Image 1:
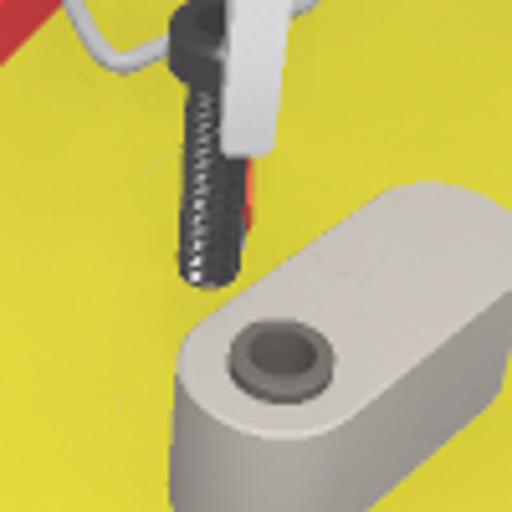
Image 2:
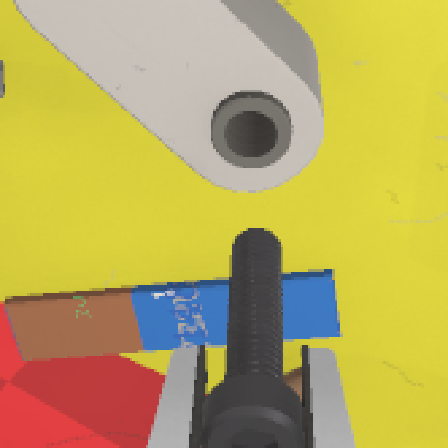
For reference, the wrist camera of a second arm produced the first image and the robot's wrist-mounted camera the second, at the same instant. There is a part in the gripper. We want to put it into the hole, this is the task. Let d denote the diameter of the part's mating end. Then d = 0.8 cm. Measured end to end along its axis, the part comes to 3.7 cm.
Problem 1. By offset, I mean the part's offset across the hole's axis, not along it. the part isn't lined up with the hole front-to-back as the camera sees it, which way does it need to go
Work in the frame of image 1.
back, away from the camera
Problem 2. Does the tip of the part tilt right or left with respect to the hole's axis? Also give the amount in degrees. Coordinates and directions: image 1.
1 degree right
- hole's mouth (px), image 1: (282,352)
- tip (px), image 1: (208,269)
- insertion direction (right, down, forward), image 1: [-0.06, 0.72, 0.69]
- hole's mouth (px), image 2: (250,134)
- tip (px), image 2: (256,246)
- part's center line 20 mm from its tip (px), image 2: (254,340)
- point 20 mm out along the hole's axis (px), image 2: (247,203)
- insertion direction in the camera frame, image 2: [0.06, -0.41, 0.91]
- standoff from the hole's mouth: 15.9 mm
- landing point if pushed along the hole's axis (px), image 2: (258,189)
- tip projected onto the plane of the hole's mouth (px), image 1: (200,360)
